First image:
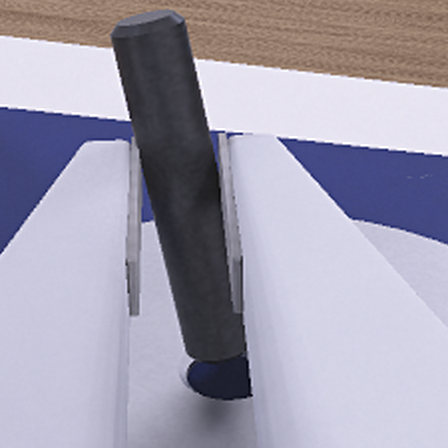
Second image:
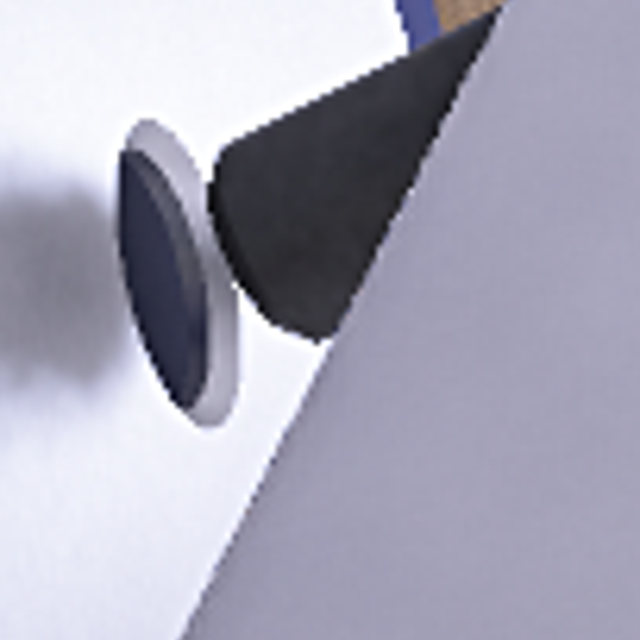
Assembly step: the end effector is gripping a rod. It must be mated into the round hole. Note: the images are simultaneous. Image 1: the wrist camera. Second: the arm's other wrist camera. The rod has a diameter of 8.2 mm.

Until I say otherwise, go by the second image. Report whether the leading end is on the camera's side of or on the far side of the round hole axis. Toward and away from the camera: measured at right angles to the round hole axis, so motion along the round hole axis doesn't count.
camera's side
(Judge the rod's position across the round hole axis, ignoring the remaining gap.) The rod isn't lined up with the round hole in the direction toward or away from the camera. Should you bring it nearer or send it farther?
Farther
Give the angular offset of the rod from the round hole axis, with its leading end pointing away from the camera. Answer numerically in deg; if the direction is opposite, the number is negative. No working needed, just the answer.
-1
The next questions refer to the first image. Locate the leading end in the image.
(221, 350)
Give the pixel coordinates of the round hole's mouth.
(228, 368)
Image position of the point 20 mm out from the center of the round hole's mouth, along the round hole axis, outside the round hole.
(224, 221)
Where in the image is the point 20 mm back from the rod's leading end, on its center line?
(185, 192)
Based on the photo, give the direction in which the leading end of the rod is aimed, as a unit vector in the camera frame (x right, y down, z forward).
[0.22, 0.93, 0.28]
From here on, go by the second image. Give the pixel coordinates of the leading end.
(250, 255)
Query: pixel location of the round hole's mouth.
(181, 273)
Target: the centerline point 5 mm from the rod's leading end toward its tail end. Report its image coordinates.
(368, 196)
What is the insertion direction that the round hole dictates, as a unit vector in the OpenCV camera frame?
[-0.96, 0.22, 0.16]
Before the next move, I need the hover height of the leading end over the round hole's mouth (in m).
0.0032
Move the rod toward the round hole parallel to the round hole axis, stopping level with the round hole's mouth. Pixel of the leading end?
(169, 273)
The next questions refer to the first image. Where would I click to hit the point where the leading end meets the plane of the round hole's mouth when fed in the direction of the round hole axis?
(222, 373)
